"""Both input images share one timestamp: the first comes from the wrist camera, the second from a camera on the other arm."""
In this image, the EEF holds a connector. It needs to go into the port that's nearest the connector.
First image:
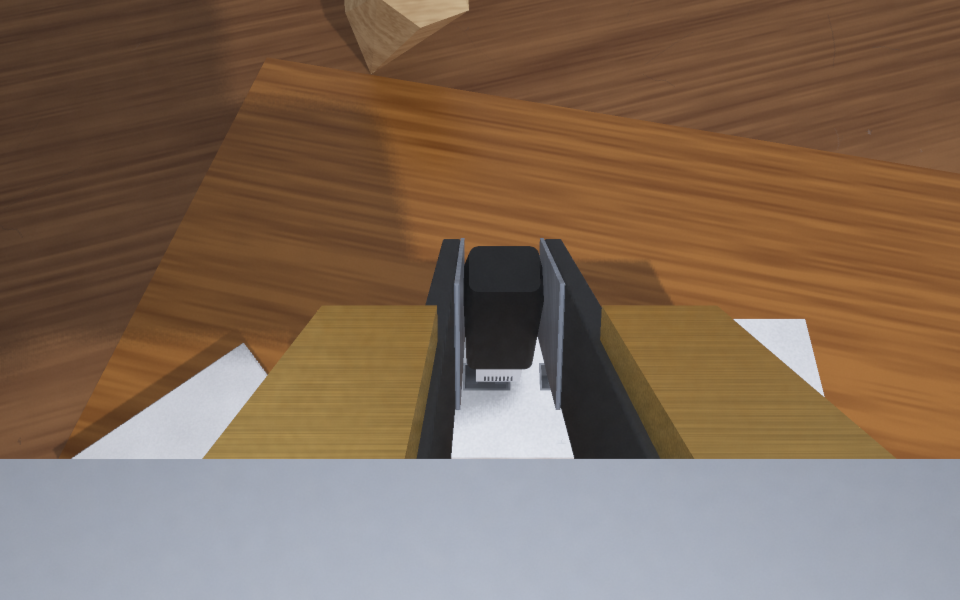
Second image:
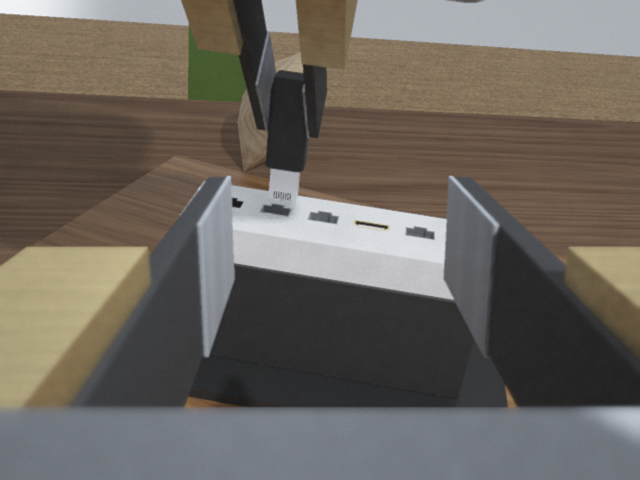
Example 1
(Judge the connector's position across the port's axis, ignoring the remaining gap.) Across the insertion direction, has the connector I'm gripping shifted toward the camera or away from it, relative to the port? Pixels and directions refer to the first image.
It has shifted toward the camera.
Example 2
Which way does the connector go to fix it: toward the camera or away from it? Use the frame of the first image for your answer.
Away from the camera, 1 mm.
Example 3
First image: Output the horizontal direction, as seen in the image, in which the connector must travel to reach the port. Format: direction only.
left
